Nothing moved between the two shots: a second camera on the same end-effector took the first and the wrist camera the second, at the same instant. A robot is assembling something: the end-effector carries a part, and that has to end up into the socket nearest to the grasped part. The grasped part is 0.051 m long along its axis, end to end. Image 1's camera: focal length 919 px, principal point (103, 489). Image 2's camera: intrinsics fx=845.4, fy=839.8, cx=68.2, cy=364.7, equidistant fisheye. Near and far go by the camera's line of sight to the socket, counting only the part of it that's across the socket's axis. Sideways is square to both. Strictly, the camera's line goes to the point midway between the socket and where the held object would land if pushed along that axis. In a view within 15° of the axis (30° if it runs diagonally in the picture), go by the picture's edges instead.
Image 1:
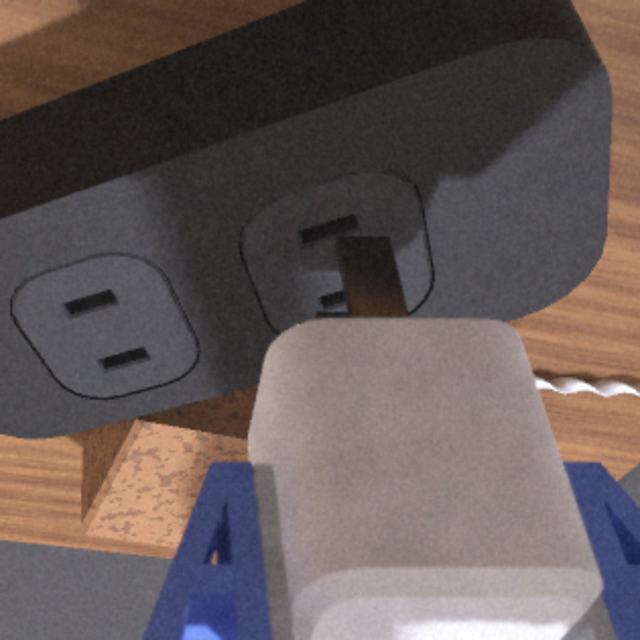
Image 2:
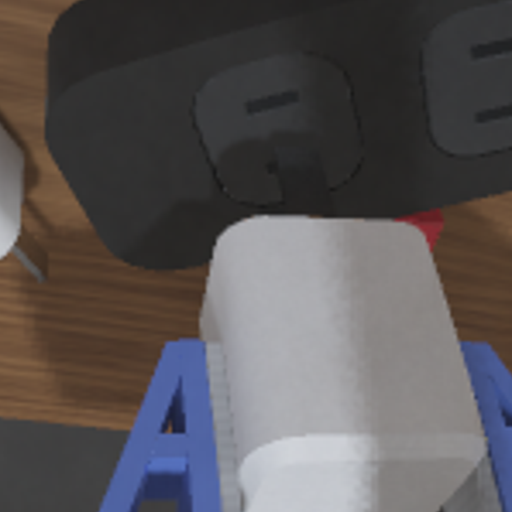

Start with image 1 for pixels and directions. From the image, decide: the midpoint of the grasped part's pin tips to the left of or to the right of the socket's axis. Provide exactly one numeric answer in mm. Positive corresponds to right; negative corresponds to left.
1.0
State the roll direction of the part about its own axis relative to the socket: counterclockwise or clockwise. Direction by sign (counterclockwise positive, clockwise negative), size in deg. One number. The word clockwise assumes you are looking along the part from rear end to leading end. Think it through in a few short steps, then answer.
Across its leading end, its midline runs from (324, 277) to (374, 277)
Matched to the socket, that would run from (324, 284) to (374, 270)
So it's rolled about 23° clockwise
=> -23
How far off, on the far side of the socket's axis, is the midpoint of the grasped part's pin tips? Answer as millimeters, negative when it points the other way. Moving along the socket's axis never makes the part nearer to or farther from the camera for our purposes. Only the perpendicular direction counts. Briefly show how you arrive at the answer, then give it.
Image 1: leading end at (349, 277), socket at (338, 265)
Image 2: leading end at (285, 181), socket at (281, 135)
Let g be the gap along the axis, d the offset away from image 1's camera, and s the offset to the right in image 1
s ≈ 1.0 mm
In image 1 it looks 1.8 mm out along the axis: 0.7 g + 0.71 d = 1.8
In image 2 it looks 6.7 mm out along the axis: 0.68 g - 0.74 d - 0.01 s = 6.7
Solving: g = 6.1 mm, d = -3.5 mm
=> -3.5
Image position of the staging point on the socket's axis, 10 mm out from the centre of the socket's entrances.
(349, 320)
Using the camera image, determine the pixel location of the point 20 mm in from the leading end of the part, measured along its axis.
(375, 401)
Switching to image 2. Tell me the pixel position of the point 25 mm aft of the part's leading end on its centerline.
(316, 319)
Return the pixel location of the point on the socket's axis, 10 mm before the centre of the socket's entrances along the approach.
(293, 182)
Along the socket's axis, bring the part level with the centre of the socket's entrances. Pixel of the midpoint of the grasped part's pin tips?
(278, 153)
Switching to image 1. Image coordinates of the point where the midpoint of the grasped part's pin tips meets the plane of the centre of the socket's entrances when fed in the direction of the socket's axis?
(342, 244)
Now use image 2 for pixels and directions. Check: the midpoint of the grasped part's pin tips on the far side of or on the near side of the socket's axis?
Far side
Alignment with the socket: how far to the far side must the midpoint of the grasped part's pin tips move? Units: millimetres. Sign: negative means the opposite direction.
-3.4
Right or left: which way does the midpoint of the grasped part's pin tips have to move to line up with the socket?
Right
